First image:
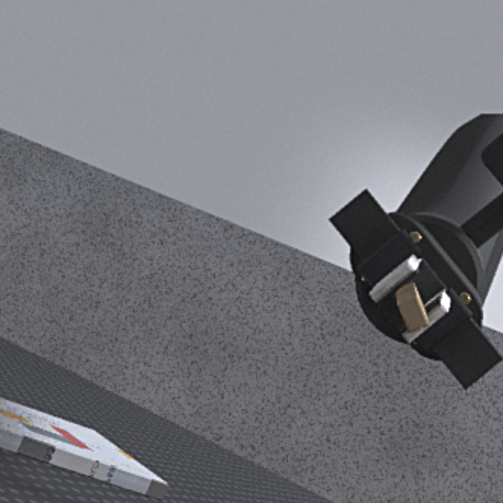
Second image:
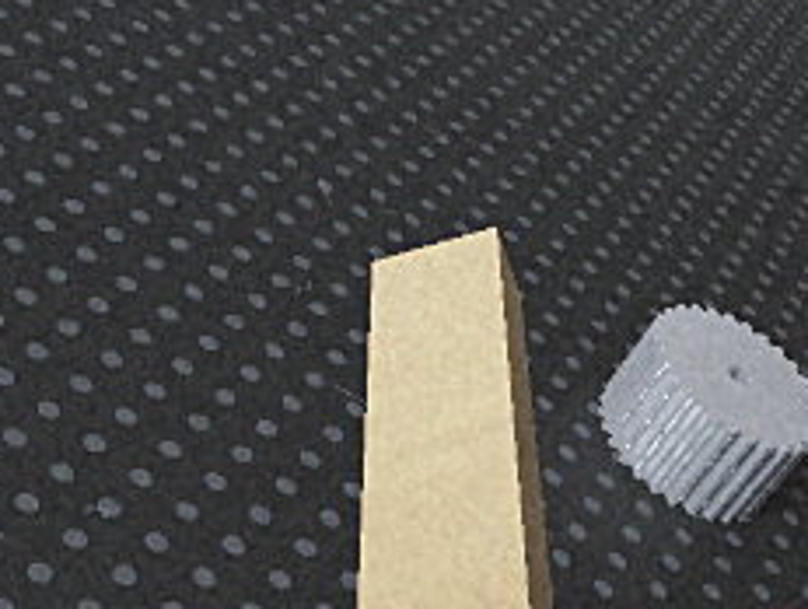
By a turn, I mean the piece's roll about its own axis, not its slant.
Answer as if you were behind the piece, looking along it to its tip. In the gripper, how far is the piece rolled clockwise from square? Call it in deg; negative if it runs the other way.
-17
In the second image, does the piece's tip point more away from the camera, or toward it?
Away
